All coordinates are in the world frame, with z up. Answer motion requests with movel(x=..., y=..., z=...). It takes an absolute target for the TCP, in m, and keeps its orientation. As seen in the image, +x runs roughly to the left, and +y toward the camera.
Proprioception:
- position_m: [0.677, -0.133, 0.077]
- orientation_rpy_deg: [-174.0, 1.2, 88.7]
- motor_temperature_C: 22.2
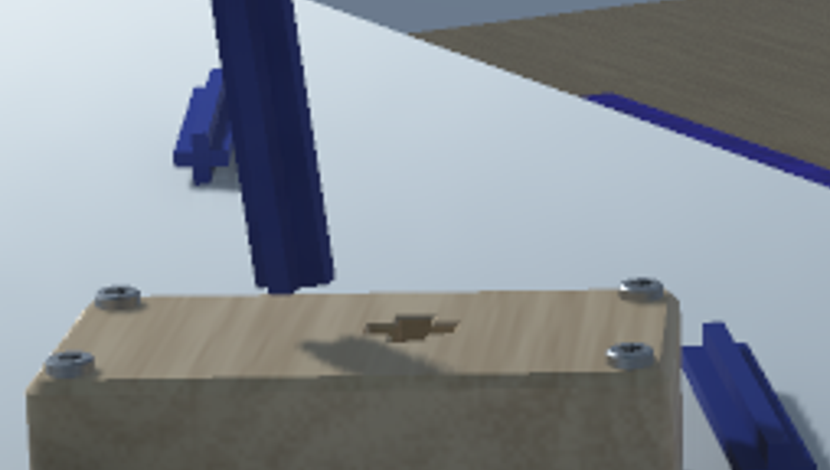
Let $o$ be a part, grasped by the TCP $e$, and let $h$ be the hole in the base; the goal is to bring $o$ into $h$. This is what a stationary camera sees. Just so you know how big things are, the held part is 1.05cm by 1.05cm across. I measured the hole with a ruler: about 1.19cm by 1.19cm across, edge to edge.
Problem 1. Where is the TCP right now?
[0.677, -0.133, 0.077]
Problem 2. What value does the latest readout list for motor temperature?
22.2 C
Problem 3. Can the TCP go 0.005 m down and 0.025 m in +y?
movel(x=0.677, y=-0.108, z=0.072)
